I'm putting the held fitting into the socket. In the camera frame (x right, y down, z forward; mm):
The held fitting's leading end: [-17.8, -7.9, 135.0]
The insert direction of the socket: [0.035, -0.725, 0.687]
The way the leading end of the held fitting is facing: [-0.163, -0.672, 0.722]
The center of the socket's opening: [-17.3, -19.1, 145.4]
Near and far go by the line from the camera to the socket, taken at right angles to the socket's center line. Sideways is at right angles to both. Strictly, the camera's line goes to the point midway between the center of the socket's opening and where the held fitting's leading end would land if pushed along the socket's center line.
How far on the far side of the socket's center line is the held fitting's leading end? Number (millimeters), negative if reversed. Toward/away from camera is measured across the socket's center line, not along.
0.2
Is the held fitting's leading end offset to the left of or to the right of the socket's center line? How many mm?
right, 0.1 mm
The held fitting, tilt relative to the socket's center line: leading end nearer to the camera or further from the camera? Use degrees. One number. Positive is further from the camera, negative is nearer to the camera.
6
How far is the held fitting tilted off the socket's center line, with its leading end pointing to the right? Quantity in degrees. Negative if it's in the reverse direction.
-10
